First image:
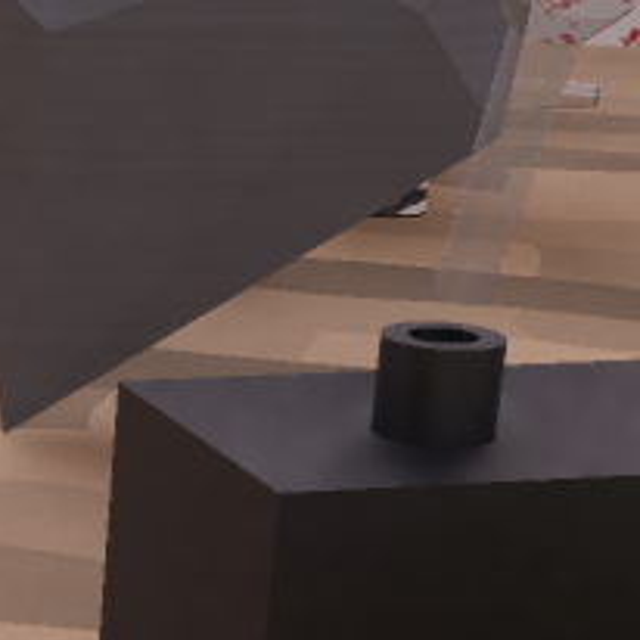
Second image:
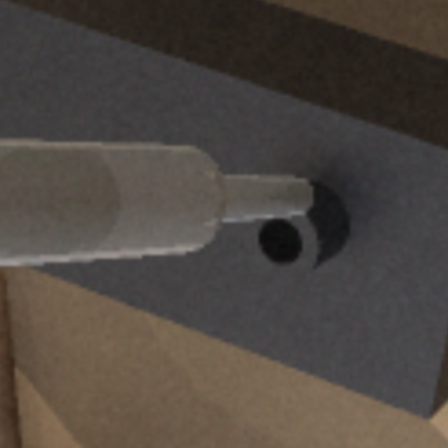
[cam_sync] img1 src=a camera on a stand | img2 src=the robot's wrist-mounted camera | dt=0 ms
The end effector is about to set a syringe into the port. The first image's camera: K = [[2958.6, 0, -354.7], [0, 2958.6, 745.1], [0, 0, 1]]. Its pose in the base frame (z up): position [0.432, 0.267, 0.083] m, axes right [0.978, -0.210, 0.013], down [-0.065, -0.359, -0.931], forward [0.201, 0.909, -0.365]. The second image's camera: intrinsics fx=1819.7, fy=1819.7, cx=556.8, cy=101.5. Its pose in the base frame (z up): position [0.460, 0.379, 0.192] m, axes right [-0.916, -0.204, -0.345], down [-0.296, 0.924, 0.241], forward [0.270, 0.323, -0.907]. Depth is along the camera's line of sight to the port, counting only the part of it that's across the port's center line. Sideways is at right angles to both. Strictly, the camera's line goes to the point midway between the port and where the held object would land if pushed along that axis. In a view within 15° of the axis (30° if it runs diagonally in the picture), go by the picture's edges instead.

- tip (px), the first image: [460, 293]
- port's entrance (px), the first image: [443, 335]
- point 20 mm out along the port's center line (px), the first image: [475, 53]
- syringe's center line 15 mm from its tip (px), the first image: [526, 91]
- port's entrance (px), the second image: [280, 241]
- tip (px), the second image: [297, 196]
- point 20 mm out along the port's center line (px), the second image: [177, 307]
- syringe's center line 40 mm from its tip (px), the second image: [59, 201]
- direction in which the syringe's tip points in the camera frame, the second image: [0.33, 0.04, 0.94]
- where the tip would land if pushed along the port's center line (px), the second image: [320, 182]
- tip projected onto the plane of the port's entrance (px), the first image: [452, 363]

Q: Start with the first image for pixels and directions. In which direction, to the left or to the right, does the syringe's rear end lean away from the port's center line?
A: right

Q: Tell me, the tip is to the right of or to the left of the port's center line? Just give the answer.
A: right

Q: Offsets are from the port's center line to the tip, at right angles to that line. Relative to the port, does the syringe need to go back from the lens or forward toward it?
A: Back from the lens, 8.4 mm.

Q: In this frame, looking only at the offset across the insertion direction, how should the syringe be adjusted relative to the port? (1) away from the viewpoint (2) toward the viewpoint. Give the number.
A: 1

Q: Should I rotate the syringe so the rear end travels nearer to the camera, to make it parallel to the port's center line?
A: no

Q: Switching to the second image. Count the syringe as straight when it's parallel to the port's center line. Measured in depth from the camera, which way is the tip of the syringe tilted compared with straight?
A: Away from the camera

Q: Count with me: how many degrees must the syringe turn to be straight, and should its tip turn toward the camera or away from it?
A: 9 degrees, toward the camera.
